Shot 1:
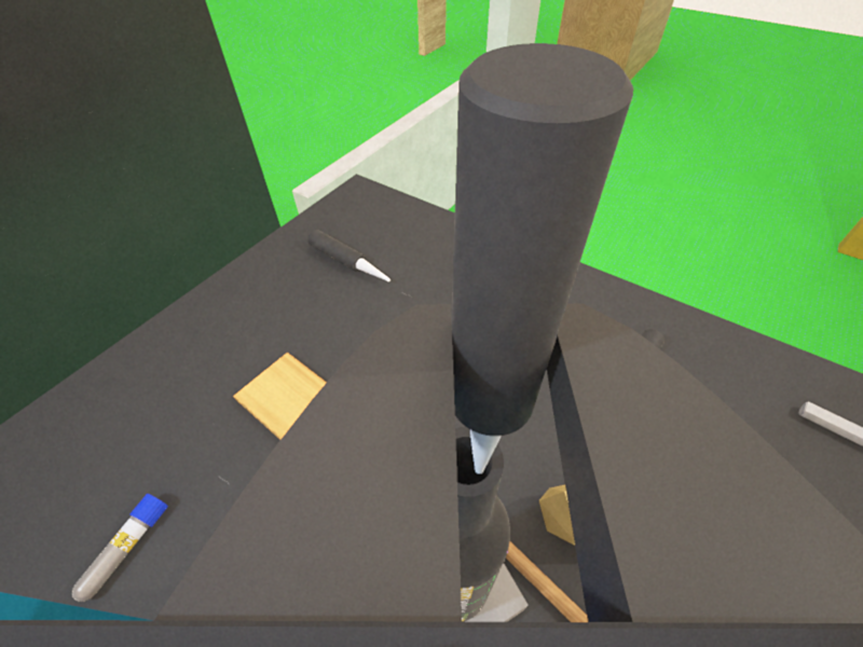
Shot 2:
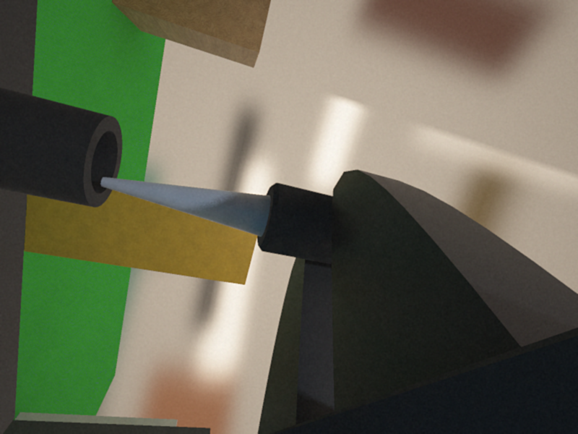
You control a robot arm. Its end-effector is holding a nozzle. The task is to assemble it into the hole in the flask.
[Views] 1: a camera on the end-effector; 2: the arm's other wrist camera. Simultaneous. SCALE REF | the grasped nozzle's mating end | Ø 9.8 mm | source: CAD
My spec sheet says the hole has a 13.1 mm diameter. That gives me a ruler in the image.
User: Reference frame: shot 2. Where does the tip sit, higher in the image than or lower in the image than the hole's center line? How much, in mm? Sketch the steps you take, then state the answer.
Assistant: Tip at [102, 181], hole at [105, 162]
Gap along the axis ≈ 0.2 mm
Pushed straight in, it lands at [102, 181]
Its miss has a component of 19.2 px toward the bottom of the picture
Scale that way ≈ 4.85 px/mm
Offset = 19.2 / 4.85 = 4.0 mm
=> 4.0 mm lower
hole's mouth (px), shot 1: [467, 460]
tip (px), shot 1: [479, 469]
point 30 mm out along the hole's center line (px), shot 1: [473, 400]
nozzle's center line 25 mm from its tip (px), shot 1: [487, 423]
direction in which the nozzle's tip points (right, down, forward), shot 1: [0.01, 0.64, 0.76]
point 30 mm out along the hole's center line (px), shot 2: [248, 194]
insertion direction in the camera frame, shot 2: [-0.95, -0.20, -0.23]
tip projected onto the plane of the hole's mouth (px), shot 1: [479, 470]
